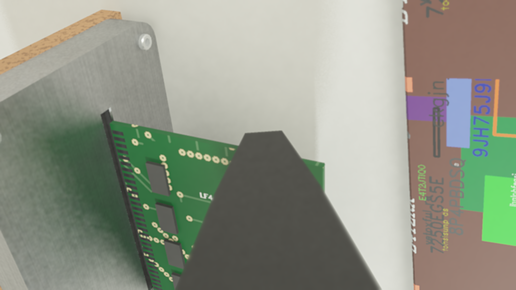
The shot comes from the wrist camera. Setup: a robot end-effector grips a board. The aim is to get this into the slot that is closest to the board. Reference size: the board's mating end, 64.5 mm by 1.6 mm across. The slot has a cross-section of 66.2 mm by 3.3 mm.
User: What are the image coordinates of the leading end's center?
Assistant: [135, 215]

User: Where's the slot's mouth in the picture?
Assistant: [131, 210]

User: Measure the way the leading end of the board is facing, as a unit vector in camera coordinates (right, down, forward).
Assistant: [-0.91, -0.18, 0.38]

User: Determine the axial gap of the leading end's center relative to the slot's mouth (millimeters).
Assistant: 0.2 mm

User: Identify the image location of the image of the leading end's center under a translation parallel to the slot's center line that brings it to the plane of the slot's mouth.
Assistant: [134, 215]

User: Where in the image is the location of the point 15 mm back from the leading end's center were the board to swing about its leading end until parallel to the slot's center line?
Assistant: [177, 228]

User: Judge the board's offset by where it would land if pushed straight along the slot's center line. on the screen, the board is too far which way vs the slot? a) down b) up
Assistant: a

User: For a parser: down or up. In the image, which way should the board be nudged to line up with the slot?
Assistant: up

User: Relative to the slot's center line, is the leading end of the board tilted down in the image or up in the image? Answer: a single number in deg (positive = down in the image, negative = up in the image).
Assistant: +1

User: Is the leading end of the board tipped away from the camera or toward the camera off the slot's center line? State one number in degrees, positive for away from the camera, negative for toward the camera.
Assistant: -1

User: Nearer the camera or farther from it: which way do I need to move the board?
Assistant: Nearer the camera.

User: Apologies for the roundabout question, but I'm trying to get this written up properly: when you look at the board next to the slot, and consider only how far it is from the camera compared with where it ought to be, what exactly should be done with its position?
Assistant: Move it closer to the camera
